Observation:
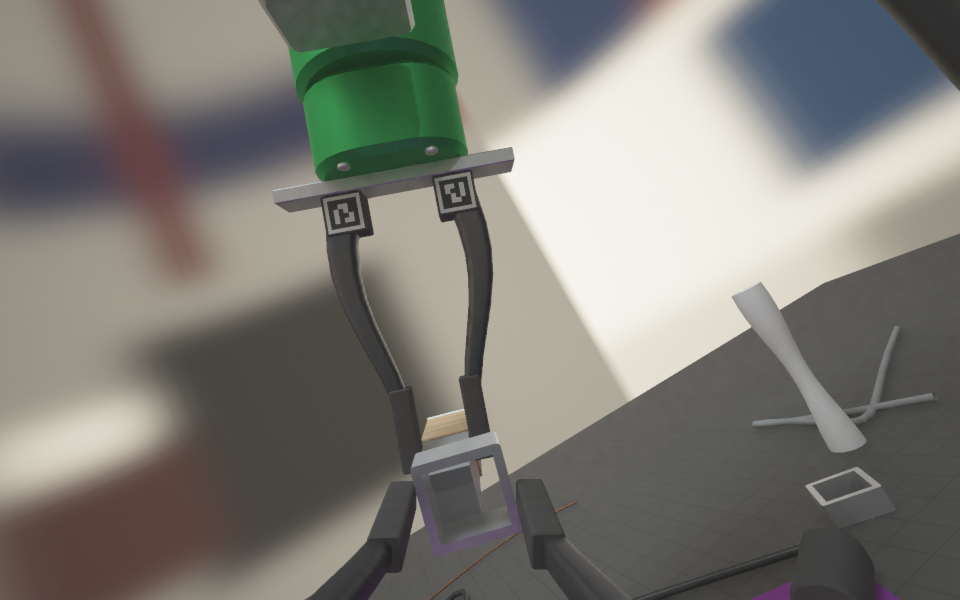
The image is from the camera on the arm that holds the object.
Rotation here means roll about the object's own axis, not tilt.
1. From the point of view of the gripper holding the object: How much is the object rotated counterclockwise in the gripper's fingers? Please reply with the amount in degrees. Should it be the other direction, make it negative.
15
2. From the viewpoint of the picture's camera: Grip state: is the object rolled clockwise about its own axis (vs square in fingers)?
no
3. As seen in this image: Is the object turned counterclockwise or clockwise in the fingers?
counterclockwise
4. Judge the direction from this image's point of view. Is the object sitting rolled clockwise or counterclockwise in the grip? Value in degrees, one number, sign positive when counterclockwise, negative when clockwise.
15
